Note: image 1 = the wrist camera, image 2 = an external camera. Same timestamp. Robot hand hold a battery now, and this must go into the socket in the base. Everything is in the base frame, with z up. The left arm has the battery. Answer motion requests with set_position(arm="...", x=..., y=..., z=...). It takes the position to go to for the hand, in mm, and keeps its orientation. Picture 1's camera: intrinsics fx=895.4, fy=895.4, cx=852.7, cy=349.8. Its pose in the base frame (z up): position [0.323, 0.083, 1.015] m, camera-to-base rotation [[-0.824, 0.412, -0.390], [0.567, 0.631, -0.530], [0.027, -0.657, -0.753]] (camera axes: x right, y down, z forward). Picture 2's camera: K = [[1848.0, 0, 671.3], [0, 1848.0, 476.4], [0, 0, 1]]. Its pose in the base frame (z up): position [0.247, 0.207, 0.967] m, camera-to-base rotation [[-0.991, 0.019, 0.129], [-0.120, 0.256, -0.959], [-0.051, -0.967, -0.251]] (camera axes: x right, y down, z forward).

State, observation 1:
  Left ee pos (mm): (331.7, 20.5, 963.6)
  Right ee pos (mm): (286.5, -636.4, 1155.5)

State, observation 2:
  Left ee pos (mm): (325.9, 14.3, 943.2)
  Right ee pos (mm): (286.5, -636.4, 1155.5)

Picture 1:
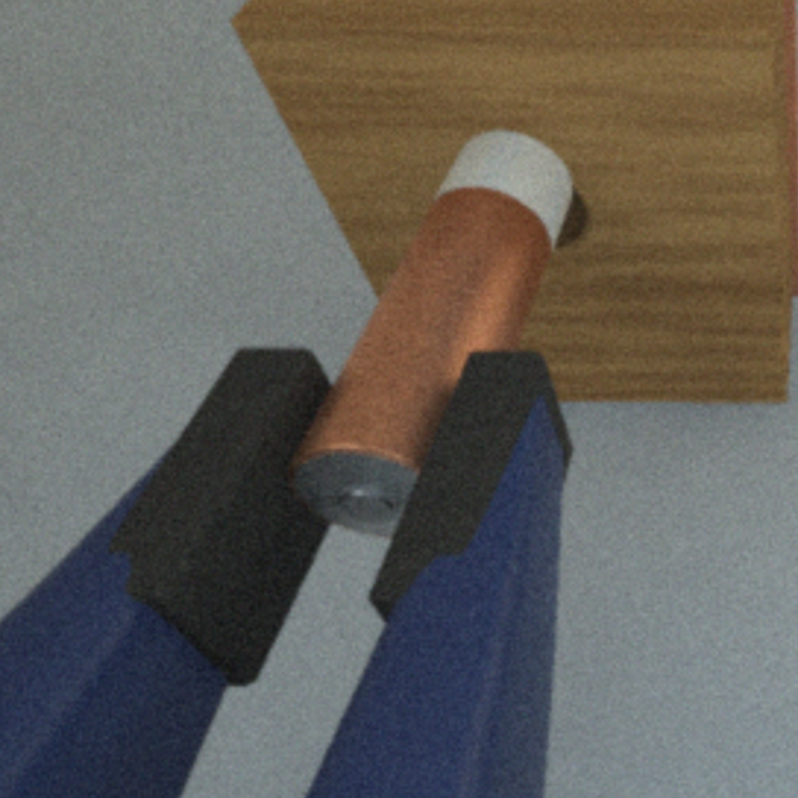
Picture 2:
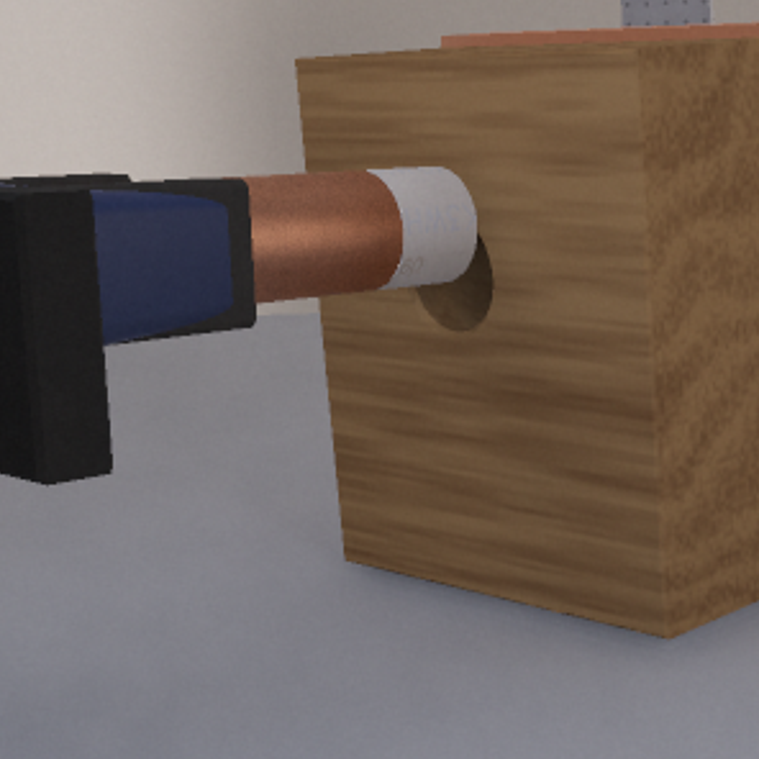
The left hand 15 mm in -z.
set_position(arm="left", x=325.9, y=14.3, z=928.2)
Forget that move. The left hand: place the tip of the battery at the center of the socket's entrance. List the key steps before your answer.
Now at (325.9, 14.3, 943.2)
Move by (-0.2, -0.5, -6.3)
x: 325.9 - 0.2 = 325.7
y: 14.3 - 0.5 = 13.8
z: 943.2 - 6.3 = 936.9
Answer: set_position(arm="left", x=325.7, y=13.8, z=936.9)
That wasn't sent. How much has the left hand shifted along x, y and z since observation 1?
(-5.8, -6.2, -20.4)
